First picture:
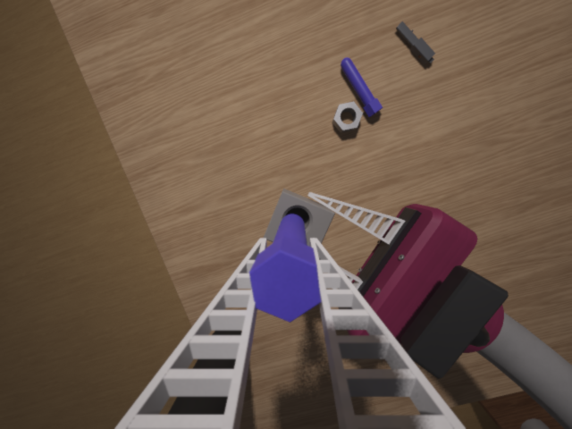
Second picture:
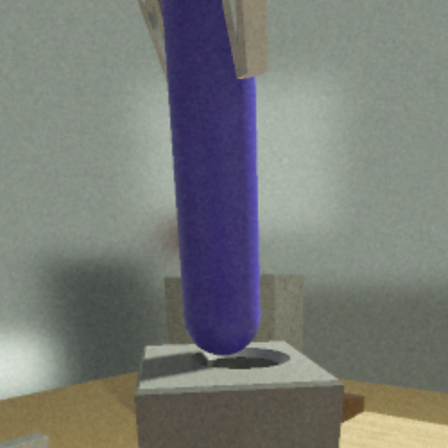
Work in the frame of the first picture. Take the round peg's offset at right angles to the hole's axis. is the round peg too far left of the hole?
yes

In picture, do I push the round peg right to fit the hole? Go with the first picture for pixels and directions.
Yes

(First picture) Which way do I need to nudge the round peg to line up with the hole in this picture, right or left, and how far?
Right, 3.5 mm

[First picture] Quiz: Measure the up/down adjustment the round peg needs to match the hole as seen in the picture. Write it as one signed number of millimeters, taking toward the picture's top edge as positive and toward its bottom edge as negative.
+2.3 mm

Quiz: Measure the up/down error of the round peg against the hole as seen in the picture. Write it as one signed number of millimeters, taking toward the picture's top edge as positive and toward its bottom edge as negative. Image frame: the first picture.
-2.3 mm

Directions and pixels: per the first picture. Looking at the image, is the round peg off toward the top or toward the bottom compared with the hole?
It's off toward the bottom of the image.

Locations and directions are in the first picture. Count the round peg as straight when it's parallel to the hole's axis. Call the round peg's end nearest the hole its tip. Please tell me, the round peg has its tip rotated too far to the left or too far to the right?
Too far to the right.

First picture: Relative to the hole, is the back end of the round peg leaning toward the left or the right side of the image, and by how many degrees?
Toward the left side, 3 degrees

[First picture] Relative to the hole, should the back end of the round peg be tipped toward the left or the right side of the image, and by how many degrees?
Toward the right side, 3 degrees
